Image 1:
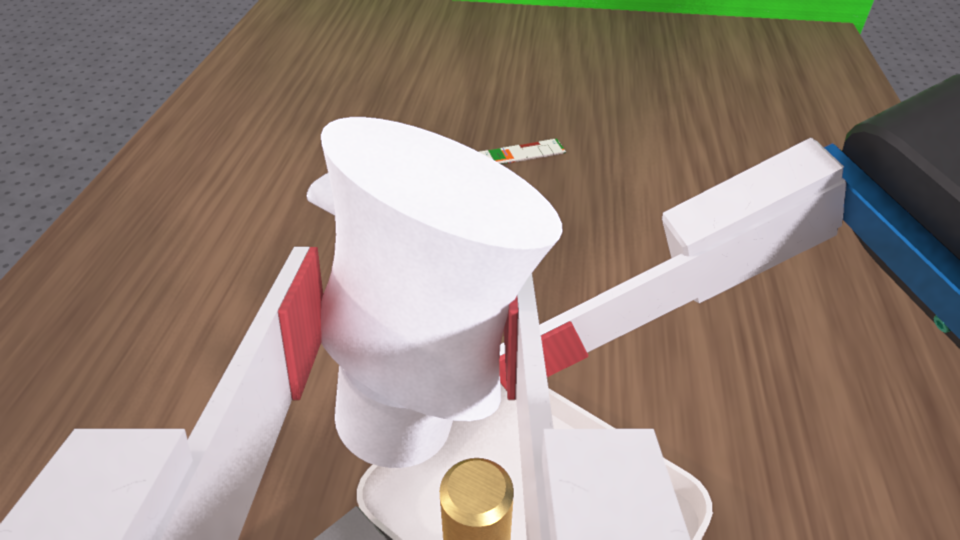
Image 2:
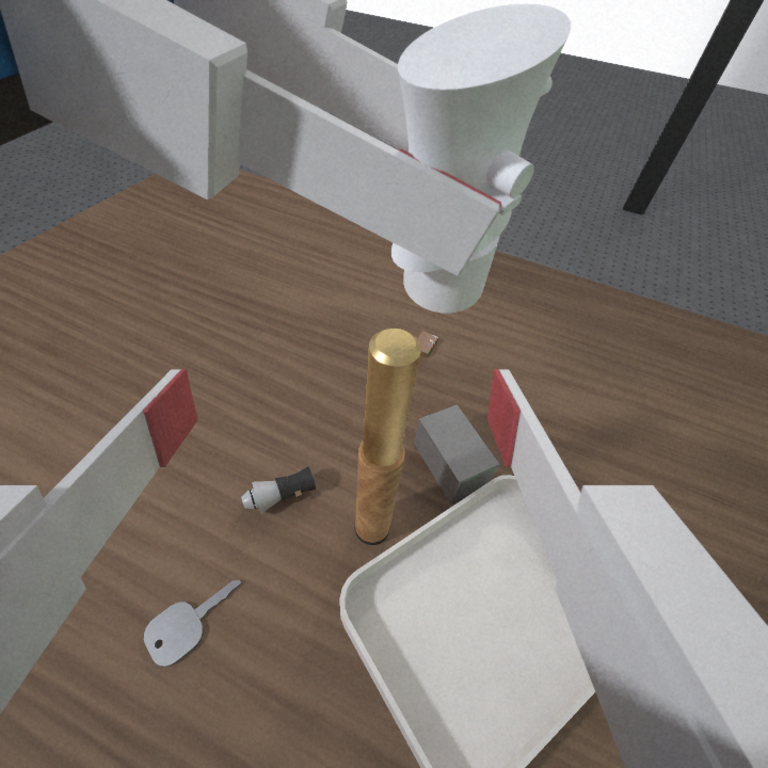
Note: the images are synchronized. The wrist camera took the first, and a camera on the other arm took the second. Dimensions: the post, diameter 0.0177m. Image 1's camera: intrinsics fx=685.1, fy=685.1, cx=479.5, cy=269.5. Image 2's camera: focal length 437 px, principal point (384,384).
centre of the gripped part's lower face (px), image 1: (393,416)
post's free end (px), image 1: (476,486)
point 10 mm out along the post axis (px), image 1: (476,463)
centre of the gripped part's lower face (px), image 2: (443,281)
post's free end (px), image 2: (395,342)
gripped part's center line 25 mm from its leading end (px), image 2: (454,221)
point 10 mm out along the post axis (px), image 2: (398,320)
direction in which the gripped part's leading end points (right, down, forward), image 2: [-0.01, 0.49, 0.87]
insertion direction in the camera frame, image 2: [-0.07, 0.63, 0.77]
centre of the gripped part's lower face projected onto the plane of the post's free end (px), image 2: (436,314)
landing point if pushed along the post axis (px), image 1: (398,450)
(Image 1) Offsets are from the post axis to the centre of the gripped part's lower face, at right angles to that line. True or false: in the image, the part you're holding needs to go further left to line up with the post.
False
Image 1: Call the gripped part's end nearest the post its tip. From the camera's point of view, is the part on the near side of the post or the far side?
The far side.
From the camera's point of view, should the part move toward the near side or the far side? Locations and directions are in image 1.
Toward the near side.
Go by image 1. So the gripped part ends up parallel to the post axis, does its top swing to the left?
yes
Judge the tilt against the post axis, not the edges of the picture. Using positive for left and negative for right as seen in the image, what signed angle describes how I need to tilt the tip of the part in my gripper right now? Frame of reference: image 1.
-11°
